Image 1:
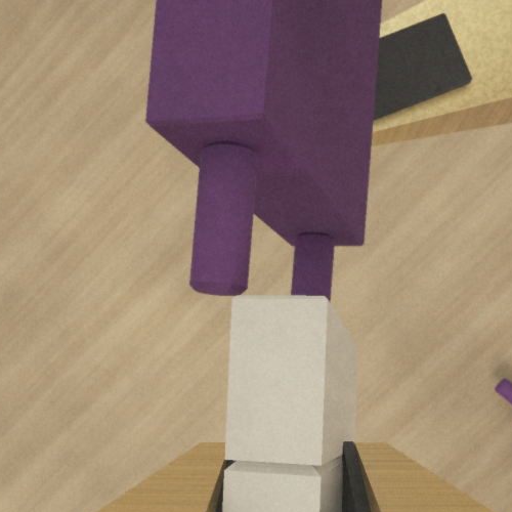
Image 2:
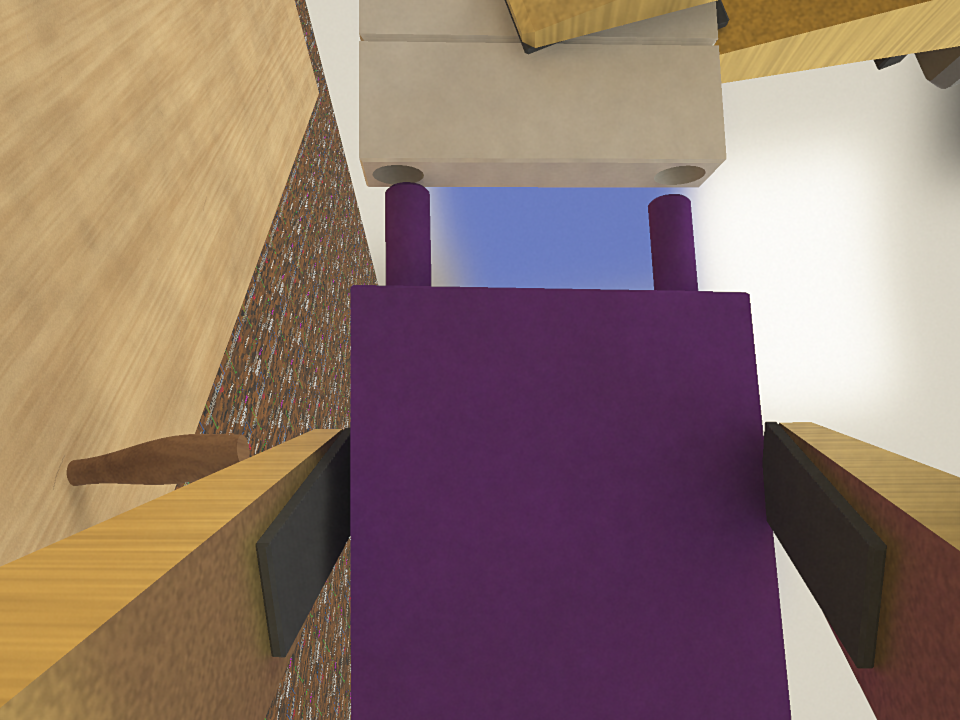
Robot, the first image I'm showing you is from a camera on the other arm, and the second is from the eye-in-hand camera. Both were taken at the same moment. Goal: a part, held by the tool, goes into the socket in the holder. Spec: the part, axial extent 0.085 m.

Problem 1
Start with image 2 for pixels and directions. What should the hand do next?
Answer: Swing the part's rear end 2 degrees away from the viewer, pivoting on its leading end. Roll it 7 degrees anticlockwise, as seen from its rear end. Move the part 5.1 mm toward the viewer. Then push it straight in.
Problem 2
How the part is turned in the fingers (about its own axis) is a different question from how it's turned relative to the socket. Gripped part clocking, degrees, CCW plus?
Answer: -16°
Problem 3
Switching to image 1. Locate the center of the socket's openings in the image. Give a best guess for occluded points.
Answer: [309, 325]
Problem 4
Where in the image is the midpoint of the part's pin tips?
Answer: [271, 316]
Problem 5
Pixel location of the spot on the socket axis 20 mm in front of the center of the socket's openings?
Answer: [315, 177]
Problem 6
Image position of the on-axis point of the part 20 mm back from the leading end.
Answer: [283, 169]
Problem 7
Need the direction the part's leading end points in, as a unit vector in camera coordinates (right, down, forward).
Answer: [-0.08, 1.00, -0.04]
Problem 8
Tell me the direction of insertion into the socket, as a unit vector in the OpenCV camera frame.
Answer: [-0.05, 1.00, -0.06]
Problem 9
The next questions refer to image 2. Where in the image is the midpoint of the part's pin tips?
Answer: [542, 195]
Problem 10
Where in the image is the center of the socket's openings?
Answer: [540, 175]
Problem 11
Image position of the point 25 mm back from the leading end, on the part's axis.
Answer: [550, 364]
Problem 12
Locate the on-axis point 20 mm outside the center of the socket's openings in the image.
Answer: [545, 316]
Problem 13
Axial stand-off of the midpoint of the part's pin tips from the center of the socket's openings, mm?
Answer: 1.0 mm
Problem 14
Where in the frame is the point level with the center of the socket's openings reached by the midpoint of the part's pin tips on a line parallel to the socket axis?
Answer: [542, 188]
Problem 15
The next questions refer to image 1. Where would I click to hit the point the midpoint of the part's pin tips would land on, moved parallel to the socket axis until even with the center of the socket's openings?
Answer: [271, 324]
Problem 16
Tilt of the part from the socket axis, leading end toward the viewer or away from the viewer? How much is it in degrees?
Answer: 1 degree away
